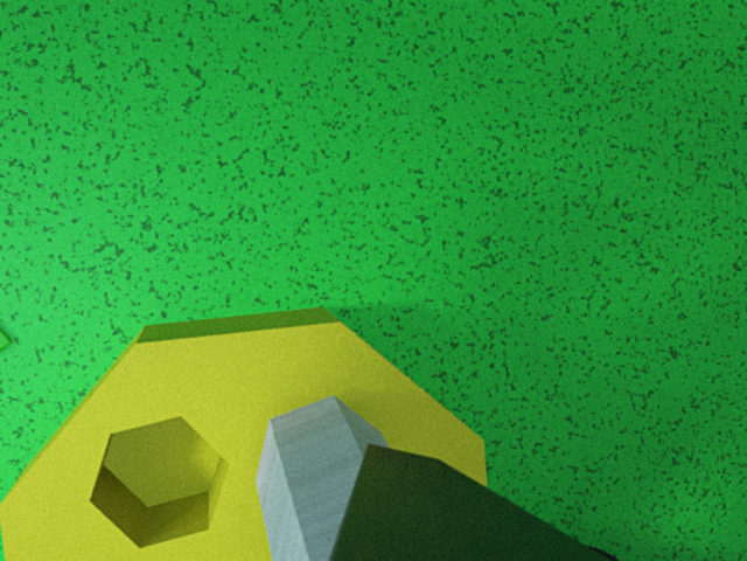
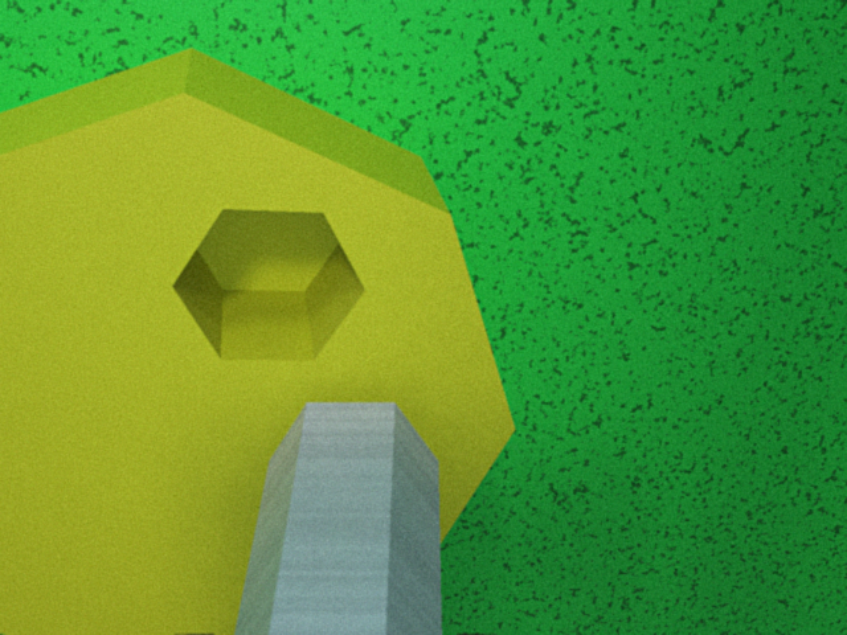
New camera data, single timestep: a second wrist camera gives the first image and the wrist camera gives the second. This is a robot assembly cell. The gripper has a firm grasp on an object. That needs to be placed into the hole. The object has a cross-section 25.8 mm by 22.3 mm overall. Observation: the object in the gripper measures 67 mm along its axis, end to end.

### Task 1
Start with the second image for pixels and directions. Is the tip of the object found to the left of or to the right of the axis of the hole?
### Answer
Right
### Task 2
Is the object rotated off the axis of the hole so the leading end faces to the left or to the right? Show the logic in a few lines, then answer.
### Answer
Leading end at (353, 460)
30 mm back along its center line: (339, 618)
If it were straight, that would be at (378, 602)
The difference has a component of 41.0 px to the left
At about 7.98 px/mm, that's 41.0 / 7.98 = 5.1 mm
Its rear end leans asin(5.1 / 30) = 10° that way, so its leading end points to the right
Answer: Right
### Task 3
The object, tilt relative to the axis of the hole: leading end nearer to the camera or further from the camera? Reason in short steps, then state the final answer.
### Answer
Leading end at (353, 460)
30 mm back along its center line: (339, 618)
If it were straight, that would be at (378, 602)
The difference has a component of 12.6 px further from the camera
At about 5.84 px/mm, that's 12.6 / 5.84 = 2.2 mm
Its rear end leans asin(2.2 / 30) = 4° that way, so its leading end points nearer to the camera
Answer: Nearer
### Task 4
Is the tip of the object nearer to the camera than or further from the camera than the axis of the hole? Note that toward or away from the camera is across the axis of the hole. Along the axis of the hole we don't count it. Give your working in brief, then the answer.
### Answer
The second image: leading end at (353, 460), hole at (270, 288)
The first image: leading end at (319, 456), hole at (160, 482)
Let g be the gap along the axis, d the offset away from the second image's camera, and s the offset to the right in the second image
s ≈ 8.6 mm
In the second image it looks 27.0 mm out along the axis: 0.44 g + 0.9 d - 0.06 s = 27.0
In the first image it looks 28.9 mm across the axis (right is positive): 1.0 d - 0.04 s = 28.9
Solving: g = 2.7 mm, d = 29.2 mm
Answer: Further
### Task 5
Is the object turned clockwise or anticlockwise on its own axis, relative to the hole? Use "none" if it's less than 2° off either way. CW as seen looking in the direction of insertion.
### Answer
Anticlockwise
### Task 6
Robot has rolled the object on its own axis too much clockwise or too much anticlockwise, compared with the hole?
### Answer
anticlockwise
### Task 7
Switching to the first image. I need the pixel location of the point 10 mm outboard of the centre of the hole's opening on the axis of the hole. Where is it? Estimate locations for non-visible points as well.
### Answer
(157, 500)
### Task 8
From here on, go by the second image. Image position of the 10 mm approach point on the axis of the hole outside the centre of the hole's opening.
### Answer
(272, 321)
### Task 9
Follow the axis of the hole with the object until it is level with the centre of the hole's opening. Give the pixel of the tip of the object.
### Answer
(351, 448)
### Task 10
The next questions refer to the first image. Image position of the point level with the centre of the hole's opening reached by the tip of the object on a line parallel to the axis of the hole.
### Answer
(317, 451)
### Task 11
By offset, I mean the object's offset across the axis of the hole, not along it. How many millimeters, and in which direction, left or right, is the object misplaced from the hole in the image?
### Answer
30.5 mm, right
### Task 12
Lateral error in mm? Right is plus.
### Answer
30.5 mm
